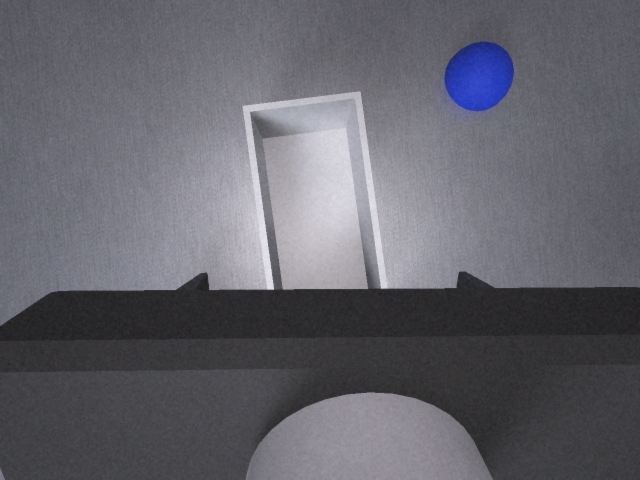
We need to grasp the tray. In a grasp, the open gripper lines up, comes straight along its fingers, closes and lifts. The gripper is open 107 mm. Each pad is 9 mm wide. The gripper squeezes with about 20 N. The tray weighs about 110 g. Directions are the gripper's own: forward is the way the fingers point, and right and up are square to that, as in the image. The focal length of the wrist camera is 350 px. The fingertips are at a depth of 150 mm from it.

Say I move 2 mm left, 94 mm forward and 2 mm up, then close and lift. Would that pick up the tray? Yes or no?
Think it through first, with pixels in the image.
Open fingertips: [243, 216] and [400, 216]
Their height above the table: 34 mm
Way in: clear.
The fingers overlap it by 27 mm from their tips.
Width at the pads: 75 mm
Once gripped, the pads press on it about 5° from head-on.
Weight: about 110 g
Center of mass: [316, 218]
The pads can hold that.
Answer: Yes

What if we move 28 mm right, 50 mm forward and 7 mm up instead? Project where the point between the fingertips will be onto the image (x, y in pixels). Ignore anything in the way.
[378, 230]

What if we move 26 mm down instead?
[332, 332]

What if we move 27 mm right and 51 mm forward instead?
[375, 240]

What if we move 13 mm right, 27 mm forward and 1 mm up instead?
[357, 255]
